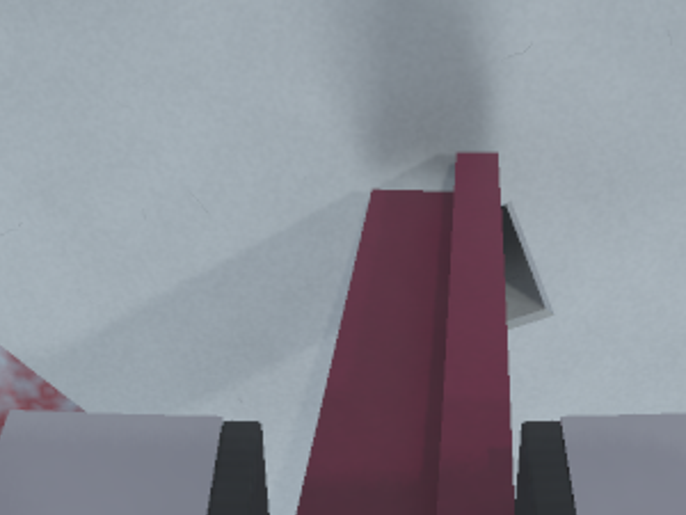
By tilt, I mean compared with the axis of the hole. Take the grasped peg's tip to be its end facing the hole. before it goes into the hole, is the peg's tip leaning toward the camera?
no

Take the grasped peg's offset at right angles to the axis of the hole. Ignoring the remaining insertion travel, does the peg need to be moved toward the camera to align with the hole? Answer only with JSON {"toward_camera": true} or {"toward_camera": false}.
{"toward_camera": false}

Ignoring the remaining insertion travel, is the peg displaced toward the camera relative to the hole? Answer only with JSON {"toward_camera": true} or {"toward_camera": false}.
{"toward_camera": true}

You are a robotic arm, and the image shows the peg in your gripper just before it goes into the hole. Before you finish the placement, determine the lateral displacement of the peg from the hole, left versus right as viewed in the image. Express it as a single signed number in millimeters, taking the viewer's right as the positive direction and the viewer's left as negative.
-3.0 mm

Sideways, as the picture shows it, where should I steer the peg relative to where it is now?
Further right

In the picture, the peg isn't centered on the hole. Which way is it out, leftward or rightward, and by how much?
Leftward, 3.0 mm

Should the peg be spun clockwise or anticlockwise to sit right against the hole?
anticlockwise

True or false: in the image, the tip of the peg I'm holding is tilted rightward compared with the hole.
True

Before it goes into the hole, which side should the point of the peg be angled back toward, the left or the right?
It should be angled back toward the left.
